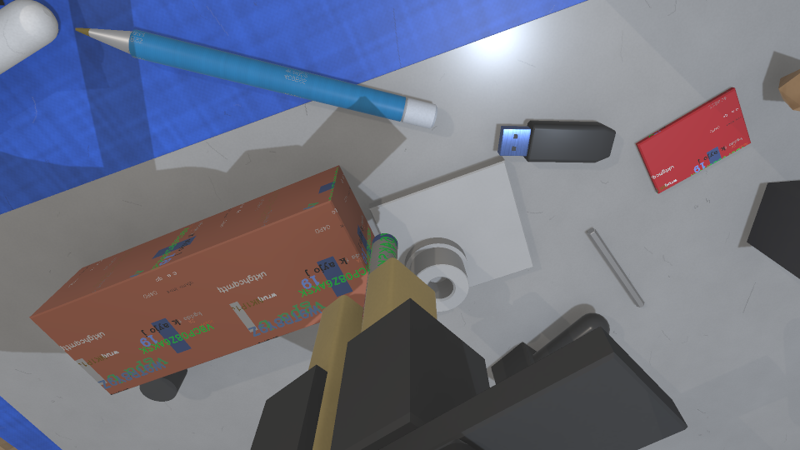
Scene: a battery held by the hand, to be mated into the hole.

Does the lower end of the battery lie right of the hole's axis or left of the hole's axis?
Left

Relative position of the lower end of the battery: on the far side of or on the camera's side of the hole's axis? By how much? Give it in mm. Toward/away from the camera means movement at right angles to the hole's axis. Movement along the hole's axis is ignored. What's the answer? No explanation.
Camera's side, 29.5 mm

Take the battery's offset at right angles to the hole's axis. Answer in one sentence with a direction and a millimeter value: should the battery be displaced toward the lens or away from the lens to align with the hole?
It should be displaced 29.5 mm away from the lens.

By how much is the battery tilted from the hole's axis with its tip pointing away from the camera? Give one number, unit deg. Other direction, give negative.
-3

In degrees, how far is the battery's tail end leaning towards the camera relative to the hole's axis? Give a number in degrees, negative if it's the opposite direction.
-3

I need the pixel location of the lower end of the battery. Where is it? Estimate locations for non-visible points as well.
[385, 243]

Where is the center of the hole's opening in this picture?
[440, 289]

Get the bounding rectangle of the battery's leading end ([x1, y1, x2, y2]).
[372, 233, 397, 253]

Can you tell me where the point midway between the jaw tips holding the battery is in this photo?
[378, 299]

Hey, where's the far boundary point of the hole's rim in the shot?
[441, 299]

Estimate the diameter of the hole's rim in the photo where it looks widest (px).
27 px

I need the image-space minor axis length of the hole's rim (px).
22 px

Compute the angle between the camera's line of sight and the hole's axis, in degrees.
37 deg

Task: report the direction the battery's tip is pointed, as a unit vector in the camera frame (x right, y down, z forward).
[0.01, -0.53, 0.85]

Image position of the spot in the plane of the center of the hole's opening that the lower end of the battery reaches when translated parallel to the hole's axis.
[384, 238]

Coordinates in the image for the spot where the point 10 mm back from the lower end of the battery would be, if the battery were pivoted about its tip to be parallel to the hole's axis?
[385, 256]
